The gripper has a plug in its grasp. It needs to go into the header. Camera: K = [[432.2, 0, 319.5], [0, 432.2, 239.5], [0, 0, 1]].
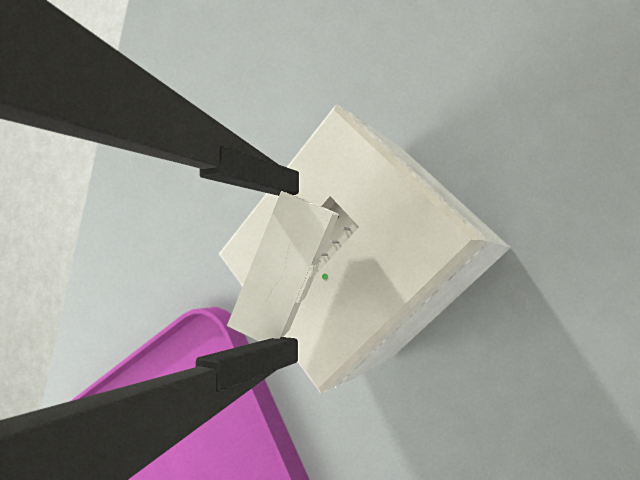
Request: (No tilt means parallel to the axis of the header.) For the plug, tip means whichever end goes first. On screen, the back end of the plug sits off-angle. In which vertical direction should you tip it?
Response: Up
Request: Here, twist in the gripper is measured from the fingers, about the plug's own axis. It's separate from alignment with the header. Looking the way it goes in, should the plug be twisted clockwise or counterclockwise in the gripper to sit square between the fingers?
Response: It should be twisted counterclockwise in the gripper.
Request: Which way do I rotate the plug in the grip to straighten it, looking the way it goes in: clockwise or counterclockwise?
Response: counterclockwise
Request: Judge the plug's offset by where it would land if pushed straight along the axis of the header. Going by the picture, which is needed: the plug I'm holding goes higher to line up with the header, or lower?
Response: higher
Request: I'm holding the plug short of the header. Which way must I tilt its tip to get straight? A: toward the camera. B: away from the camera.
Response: A
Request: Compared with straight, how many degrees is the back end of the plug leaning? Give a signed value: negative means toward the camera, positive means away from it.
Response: -19°
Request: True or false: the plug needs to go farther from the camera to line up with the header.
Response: True
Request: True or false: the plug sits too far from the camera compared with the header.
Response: False
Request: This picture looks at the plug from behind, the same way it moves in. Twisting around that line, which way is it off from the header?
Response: Counterclockwise.
